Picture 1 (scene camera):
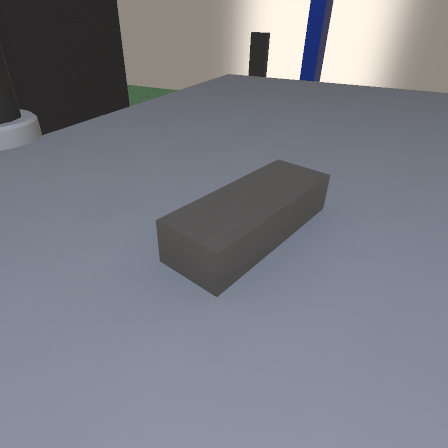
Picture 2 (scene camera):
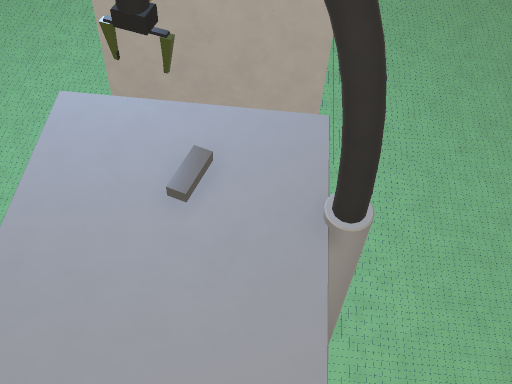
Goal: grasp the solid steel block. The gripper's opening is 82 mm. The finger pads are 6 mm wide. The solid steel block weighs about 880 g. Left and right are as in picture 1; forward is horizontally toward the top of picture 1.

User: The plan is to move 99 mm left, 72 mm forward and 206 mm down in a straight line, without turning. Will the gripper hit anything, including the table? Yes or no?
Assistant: Yes
